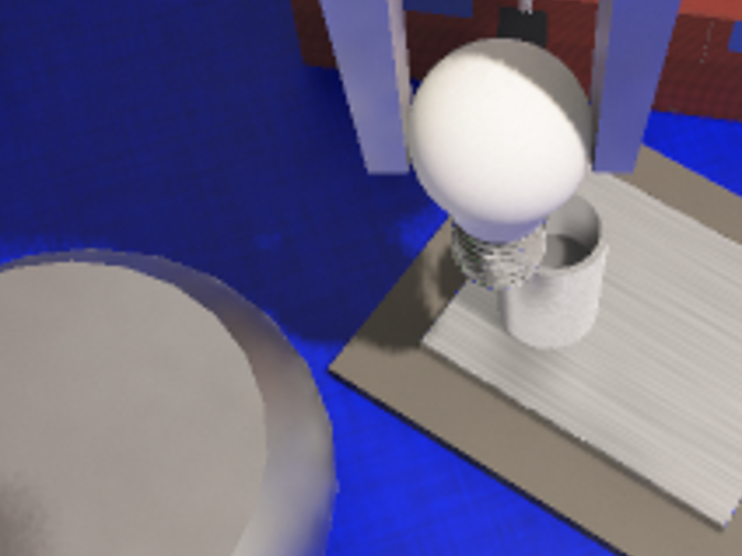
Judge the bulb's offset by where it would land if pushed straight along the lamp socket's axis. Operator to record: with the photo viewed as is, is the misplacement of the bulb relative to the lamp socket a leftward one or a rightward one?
Leftward
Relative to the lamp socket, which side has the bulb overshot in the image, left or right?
Left
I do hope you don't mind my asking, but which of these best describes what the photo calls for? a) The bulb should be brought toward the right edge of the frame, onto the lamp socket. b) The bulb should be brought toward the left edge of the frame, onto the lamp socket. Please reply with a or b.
a
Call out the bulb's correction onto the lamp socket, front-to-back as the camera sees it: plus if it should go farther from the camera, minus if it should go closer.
+14 mm
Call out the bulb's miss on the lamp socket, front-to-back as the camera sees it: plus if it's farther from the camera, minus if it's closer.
-14 mm
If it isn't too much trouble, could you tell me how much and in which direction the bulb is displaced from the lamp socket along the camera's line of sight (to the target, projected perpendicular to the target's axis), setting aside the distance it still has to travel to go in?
14 mm toward the camera
